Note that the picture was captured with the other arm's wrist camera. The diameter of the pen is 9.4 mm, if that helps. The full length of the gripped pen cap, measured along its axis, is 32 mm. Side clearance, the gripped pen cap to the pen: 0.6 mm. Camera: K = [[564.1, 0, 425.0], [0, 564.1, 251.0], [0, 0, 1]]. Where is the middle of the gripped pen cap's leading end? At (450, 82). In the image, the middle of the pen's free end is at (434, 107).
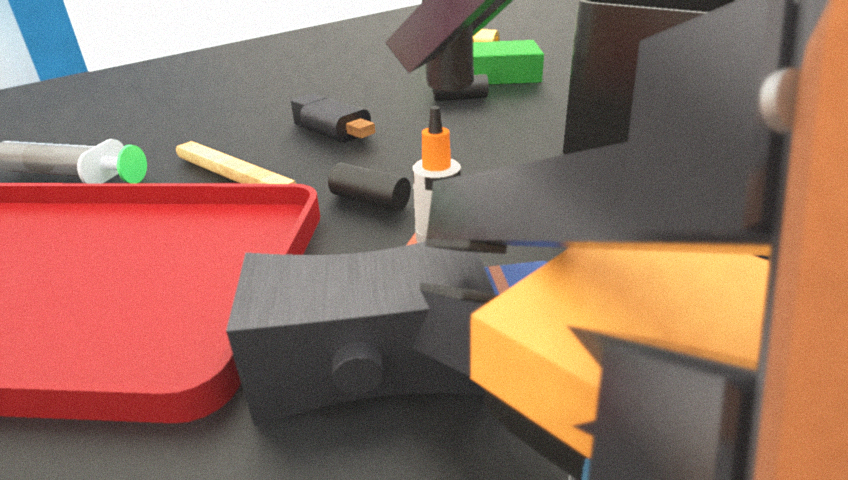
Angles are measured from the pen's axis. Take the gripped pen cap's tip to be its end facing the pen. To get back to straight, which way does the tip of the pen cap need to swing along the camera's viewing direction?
Toward the camera
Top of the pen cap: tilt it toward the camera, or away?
Away
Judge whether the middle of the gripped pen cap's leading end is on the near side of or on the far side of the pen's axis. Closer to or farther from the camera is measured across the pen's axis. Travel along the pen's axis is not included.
near side
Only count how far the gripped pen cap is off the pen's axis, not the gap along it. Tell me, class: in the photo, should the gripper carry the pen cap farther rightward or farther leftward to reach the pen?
It should carry it farther leftward.
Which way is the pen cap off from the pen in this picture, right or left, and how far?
Right, 4.7 mm
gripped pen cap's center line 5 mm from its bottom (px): (449, 64)
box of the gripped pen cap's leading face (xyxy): [426, 74, 473, 91]
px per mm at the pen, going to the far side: 1.1
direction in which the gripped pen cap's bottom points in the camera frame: [0.07, 0.80, 0.59]
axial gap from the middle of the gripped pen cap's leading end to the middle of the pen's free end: 8.7 mm
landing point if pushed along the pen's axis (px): (450, 112)
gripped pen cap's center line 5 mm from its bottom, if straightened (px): (449, 64)
